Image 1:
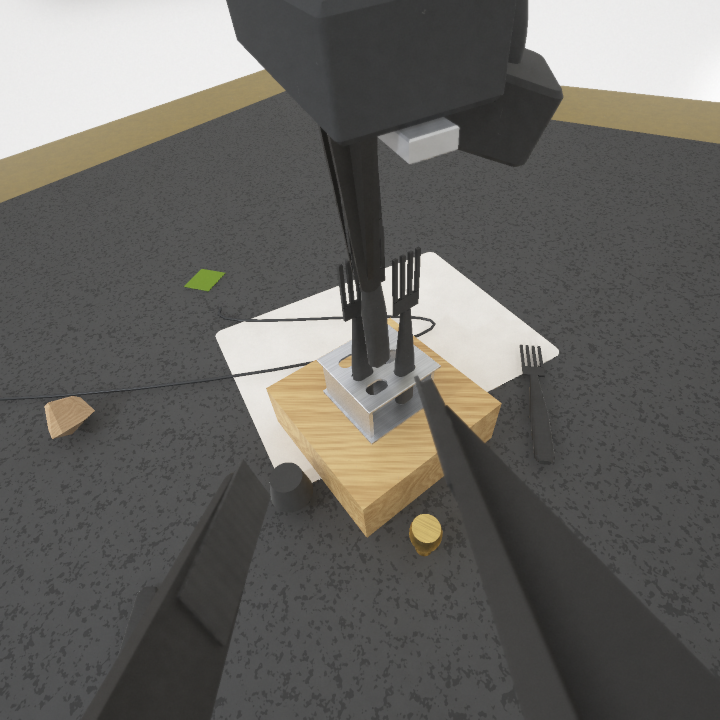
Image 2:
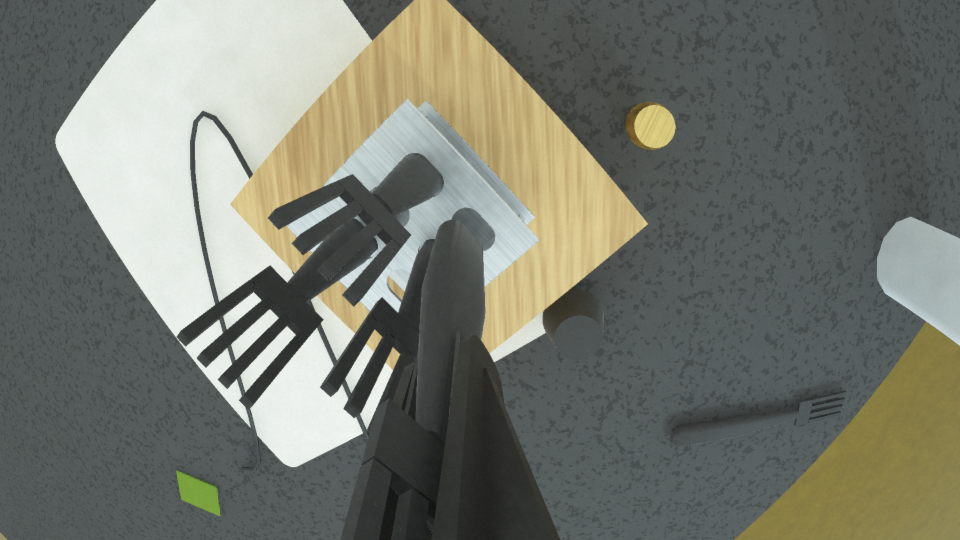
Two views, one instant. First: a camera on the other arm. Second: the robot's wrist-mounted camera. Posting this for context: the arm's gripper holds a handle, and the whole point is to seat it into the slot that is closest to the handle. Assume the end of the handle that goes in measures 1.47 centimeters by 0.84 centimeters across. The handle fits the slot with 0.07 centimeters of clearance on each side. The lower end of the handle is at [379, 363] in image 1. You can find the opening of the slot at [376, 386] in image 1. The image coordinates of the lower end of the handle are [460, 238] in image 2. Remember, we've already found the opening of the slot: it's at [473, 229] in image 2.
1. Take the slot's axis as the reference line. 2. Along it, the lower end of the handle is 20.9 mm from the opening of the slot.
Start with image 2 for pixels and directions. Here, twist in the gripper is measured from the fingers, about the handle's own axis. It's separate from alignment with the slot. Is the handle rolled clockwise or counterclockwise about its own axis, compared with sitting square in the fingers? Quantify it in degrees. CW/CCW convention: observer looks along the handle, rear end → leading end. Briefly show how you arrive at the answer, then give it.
Across its leading end, its midline runs from [450, 227] to [470, 249]
Square in the fingers, that would run from [453, 225] to [468, 251]
So it's rolled about 13° counterclockwise
Answer: Counterclockwise, 13°
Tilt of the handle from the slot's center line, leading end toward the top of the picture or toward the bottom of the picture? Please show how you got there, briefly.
Leading end at [460, 238]
50 mm back along its center line: [452, 316]
If it were straight, that would be at [433, 307]
The difference has a component of 9.0 px toward the bottom of the picture
At about 4.94 px/mm, that's 9.0 / 4.94 = 1.8 mm
Its rear end leans asin(1.8 / 50) = 2° that way, so its leading end points toward the top of the picture
Answer: Up
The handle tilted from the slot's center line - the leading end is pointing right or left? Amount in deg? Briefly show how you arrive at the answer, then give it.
Leading end at [460, 238]
50 mm back along its center line: [452, 316]
If it were straight, that would be at [433, 307]
The difference has a component of 18.2 px right
At about 5.33 px/mm, that's 18.2 / 5.33 = 3.4 mm
Its rear end leans asin(3.4 / 50) = 4° that way, so its leading end points left
Answer: Left, 4°
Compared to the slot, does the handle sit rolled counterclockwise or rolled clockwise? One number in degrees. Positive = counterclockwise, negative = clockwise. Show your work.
Across its leading end, its midline runs from [450, 227] to [470, 249]
Matched to the slot, that would run from [449, 227] to [471, 249]
So it's rolled about 2° clockwise
Answer: -2
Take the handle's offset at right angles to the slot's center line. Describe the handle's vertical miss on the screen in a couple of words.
Too far up
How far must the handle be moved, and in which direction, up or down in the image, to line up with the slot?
2.5 mm down
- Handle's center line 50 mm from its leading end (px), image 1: [373, 304]
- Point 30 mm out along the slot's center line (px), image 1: [375, 355]
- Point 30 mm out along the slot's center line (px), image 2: [464, 256]
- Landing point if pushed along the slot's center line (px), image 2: [467, 222]
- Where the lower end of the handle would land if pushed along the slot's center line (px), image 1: [380, 384]
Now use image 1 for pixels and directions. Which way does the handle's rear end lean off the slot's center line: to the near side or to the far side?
Near side
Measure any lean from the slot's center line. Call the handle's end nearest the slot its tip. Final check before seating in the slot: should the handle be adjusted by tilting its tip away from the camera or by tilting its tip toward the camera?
It should be adjusted by tilting its tip 4° toward the camera.
